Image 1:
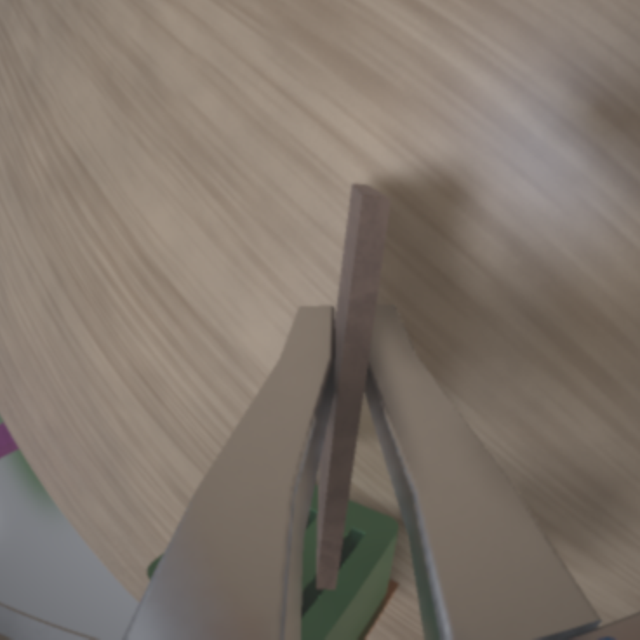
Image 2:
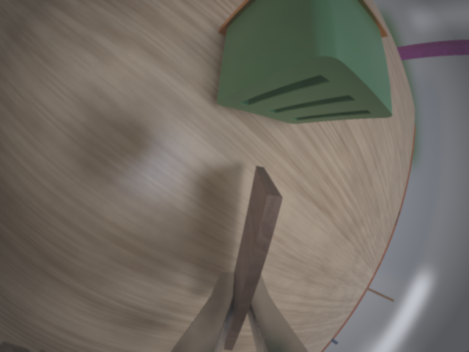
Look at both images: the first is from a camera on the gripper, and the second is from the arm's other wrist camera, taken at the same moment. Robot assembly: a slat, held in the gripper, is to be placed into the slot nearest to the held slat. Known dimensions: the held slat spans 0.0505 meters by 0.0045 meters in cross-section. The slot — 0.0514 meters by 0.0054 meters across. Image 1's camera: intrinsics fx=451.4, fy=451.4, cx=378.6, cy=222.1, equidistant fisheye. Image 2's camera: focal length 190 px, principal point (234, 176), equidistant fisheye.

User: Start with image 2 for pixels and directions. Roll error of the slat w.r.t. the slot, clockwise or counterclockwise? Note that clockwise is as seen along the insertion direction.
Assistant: counterclockwise
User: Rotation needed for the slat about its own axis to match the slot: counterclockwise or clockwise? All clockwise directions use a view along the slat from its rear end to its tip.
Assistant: clockwise
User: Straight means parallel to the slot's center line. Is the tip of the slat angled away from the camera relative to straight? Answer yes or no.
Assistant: no
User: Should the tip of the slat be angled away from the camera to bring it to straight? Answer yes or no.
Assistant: yes
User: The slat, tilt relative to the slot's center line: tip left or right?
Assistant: right
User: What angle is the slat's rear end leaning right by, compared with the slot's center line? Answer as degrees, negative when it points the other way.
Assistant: -5
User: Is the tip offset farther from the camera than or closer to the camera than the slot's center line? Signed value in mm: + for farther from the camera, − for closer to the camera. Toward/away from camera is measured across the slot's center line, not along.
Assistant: -1
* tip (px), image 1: (325, 520)
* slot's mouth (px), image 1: (321, 579)
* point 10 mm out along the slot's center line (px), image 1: (321, 564)
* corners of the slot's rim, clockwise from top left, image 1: (352, 527), (365, 533), (285, 637), (270, 629)
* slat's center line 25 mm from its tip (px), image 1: (333, 452)
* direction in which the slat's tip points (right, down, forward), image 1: [-0.13, 0.98, 0.11]
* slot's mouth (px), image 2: (275, 93)
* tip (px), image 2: (265, 176)
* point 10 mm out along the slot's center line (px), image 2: (273, 115)
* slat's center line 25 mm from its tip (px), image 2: (253, 230)
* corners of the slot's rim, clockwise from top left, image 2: (239, 103), (320, 75), (329, 81), (248, 105)
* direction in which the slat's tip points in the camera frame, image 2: [0.16, -0.96, -0.22]
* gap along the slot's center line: 35 mm
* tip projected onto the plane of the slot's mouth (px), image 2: (272, 92)
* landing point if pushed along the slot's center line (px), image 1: (325, 580)
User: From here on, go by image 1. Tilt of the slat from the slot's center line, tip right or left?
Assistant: left
